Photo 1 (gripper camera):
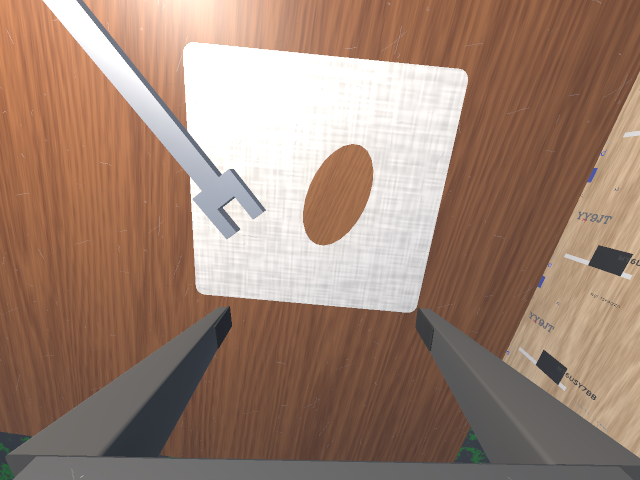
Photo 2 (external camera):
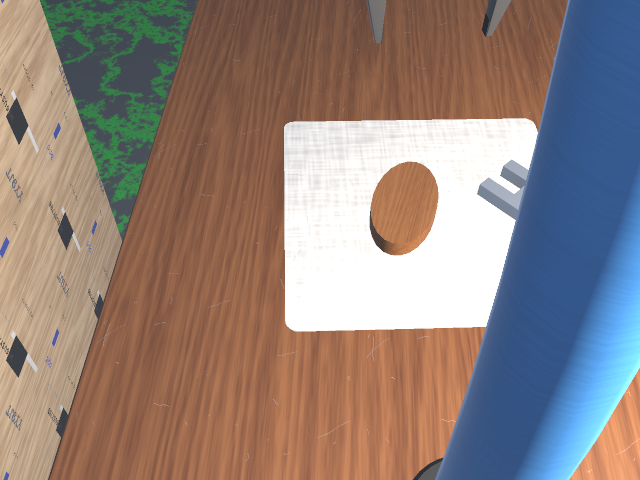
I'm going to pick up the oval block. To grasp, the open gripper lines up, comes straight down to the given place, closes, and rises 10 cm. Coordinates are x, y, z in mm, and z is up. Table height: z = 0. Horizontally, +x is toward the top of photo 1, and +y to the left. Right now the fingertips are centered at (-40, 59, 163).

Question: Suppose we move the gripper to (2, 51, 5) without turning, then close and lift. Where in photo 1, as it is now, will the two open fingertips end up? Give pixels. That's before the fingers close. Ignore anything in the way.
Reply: (291, 193) and (371, 193)

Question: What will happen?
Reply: It's held firmly, and lifts cleanly.
